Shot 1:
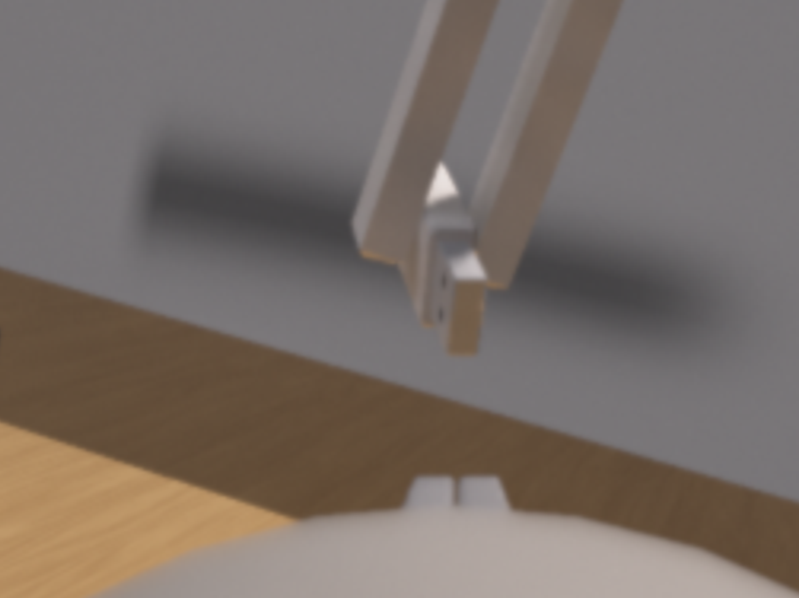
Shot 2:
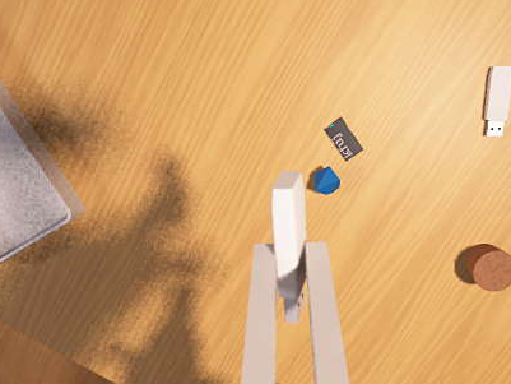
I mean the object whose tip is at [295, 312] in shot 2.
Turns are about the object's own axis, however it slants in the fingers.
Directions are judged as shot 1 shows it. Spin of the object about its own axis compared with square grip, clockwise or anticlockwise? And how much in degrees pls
14.1 degrees anticlockwise
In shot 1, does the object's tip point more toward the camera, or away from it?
Toward
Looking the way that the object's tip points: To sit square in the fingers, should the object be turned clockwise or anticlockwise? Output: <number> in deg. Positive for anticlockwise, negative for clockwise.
14.1
